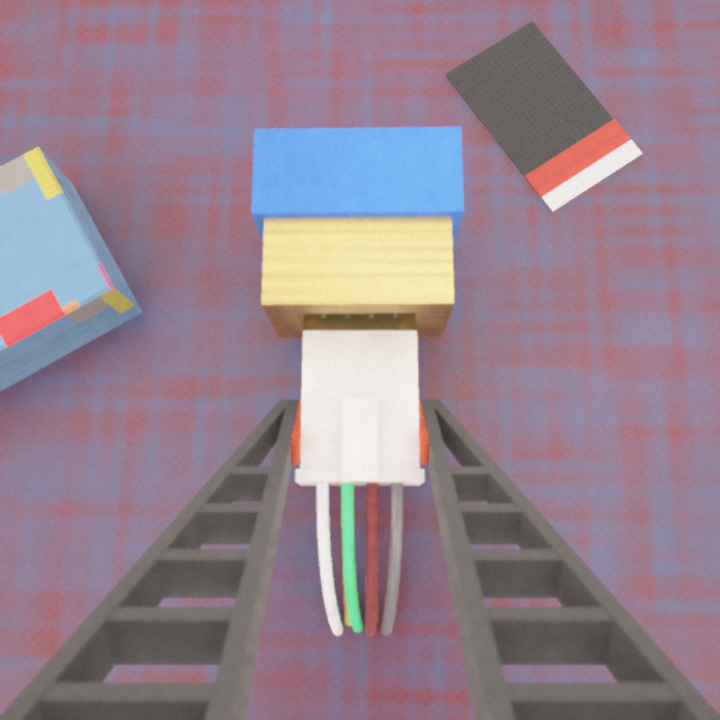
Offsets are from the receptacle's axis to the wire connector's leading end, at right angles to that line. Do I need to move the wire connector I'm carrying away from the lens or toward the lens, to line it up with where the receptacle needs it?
I need to move it toward the lens.
